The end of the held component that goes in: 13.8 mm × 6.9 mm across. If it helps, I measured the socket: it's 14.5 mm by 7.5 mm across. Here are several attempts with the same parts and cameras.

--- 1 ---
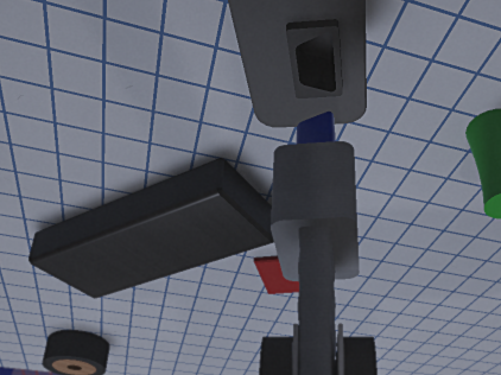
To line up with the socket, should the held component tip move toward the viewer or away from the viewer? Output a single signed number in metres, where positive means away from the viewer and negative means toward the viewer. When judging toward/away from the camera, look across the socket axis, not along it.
0.0002
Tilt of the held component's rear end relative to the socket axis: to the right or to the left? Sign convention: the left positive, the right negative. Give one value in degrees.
-0.2
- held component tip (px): (317, 138)

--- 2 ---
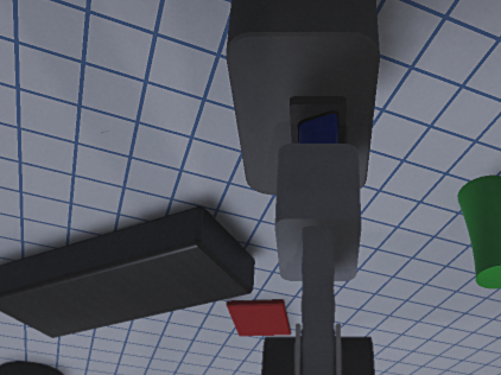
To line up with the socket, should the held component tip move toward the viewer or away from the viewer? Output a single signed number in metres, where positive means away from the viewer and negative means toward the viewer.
0.0000
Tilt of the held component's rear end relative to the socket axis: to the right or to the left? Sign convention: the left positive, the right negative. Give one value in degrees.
0.0
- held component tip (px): (318, 140)

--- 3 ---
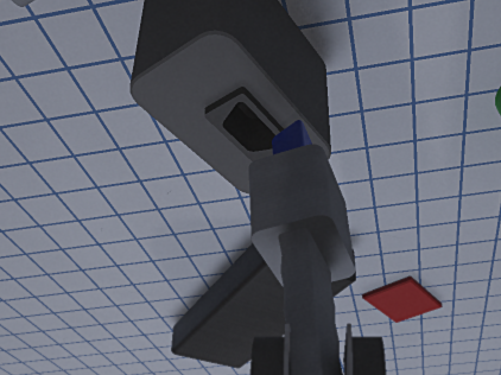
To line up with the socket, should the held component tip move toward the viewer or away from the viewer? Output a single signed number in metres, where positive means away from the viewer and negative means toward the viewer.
0.0052
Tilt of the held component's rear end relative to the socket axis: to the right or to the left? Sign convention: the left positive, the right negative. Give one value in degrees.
-2.9
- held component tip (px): (295, 149)

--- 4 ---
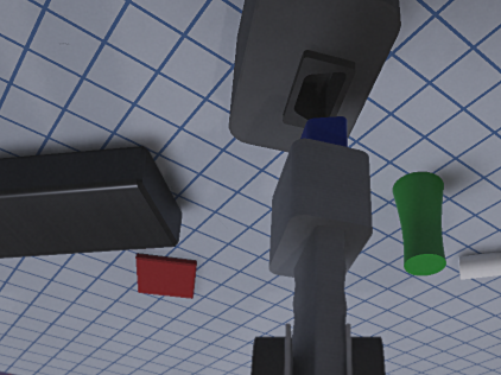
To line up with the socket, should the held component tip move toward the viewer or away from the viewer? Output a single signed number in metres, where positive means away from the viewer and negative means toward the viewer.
-0.0001
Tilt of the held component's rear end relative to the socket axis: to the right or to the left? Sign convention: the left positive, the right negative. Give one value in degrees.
0.0
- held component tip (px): (318, 138)

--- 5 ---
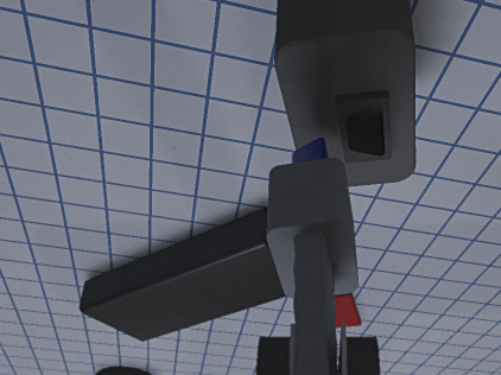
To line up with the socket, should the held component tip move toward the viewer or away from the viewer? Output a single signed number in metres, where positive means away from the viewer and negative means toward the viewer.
-0.0004
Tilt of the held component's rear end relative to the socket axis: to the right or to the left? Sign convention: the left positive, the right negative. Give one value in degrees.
-1.7
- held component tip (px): (312, 166)

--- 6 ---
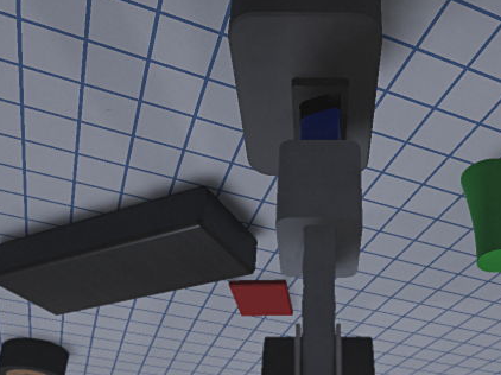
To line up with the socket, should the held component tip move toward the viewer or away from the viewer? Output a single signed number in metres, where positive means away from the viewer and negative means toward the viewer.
0.0001
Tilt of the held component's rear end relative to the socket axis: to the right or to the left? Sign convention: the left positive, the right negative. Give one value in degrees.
-0.5
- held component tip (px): (319, 133)

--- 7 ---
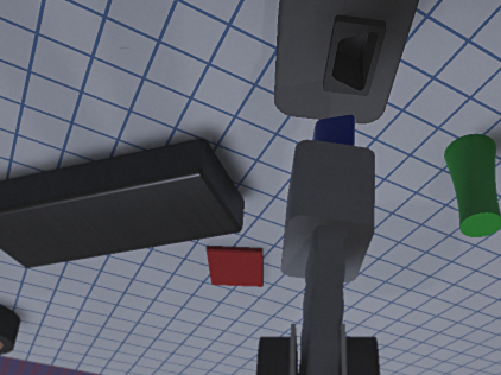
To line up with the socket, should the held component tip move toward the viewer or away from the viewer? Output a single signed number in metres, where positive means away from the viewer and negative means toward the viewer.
0.0009
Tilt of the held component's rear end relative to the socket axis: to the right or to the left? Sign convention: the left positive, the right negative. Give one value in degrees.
2.9
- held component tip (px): (330, 138)

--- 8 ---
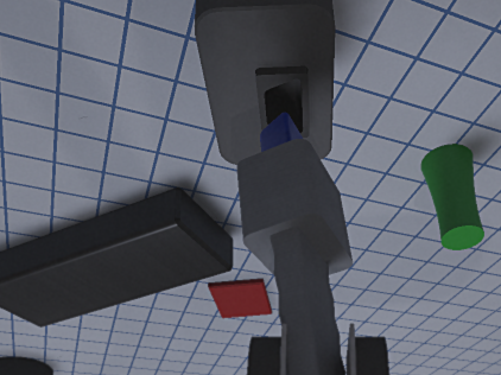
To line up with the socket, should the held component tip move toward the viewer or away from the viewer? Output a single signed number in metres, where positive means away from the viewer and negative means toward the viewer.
0.0043
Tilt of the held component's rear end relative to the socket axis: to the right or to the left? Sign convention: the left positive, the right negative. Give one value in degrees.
-4.0
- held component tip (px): (285, 141)
